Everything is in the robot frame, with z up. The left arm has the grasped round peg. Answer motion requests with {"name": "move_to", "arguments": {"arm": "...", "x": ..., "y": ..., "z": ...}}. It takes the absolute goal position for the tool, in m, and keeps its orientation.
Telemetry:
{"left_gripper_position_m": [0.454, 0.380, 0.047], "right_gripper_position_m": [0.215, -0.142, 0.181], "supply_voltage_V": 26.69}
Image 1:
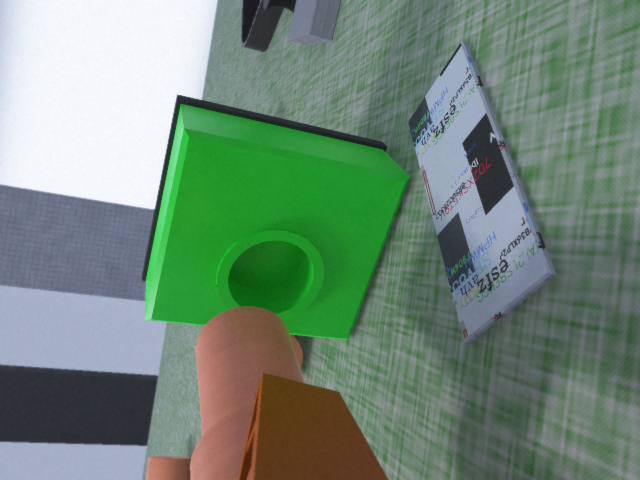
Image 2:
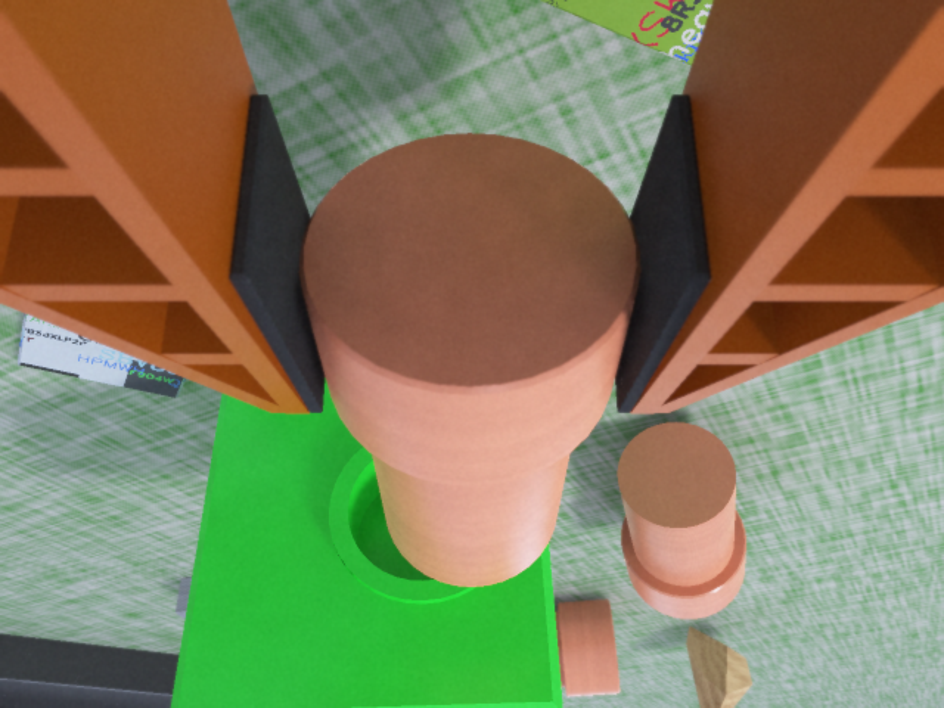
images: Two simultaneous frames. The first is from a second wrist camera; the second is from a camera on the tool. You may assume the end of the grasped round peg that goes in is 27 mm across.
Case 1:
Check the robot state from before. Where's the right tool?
[0.215, -0.142, 0.181]
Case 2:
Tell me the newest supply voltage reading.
26.69 V
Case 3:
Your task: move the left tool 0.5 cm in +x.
{"name": "move_to", "arguments": {"arm": "left", "x": 0.459, "y": 0.380, "z": 0.047}}
